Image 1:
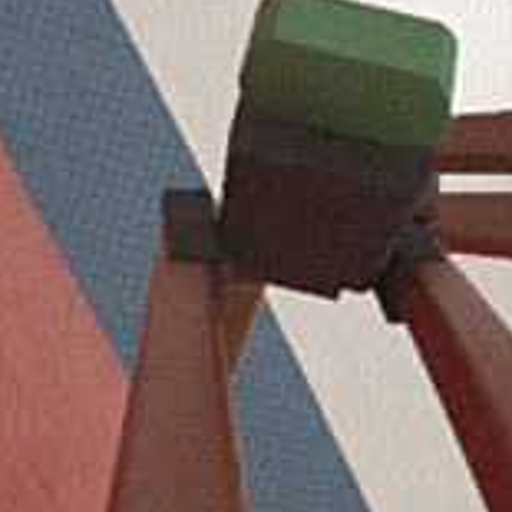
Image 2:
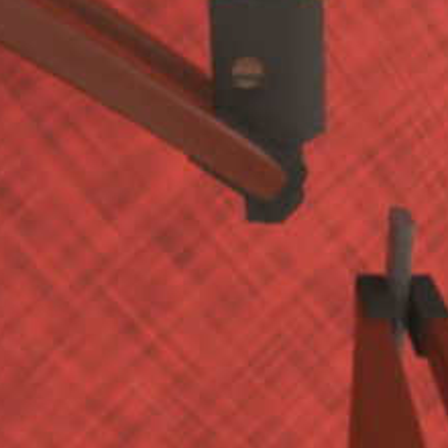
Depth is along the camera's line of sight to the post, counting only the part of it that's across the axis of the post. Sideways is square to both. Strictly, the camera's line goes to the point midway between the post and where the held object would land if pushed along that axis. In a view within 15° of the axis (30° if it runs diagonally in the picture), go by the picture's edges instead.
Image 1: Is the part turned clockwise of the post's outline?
Yes.
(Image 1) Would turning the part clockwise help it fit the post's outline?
No.
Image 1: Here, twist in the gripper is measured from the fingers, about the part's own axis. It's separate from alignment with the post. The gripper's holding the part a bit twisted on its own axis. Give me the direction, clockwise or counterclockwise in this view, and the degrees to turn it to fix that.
Counterclockwise, 16°
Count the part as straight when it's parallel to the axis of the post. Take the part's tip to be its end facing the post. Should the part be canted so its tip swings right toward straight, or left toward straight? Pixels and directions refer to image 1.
Left
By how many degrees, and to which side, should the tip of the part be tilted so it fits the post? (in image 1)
2° to the left
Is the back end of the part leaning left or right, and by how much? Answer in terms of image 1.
Left, 2°
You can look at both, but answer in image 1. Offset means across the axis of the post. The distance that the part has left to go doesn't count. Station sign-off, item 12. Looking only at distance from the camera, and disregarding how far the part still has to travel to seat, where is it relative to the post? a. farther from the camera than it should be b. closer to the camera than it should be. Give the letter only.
b
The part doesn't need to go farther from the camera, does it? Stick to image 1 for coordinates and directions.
Yes, it does.
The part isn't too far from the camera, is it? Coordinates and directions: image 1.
No, it isn't.
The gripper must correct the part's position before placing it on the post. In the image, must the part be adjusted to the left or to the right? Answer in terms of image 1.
To the left
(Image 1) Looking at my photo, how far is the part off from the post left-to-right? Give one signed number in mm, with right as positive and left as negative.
+9.7 mm
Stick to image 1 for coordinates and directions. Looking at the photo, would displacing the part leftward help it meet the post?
Yes
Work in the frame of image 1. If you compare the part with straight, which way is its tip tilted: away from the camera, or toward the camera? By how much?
Away from the camera, 2 degrees
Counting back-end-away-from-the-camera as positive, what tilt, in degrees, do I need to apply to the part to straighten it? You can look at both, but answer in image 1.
2 degrees
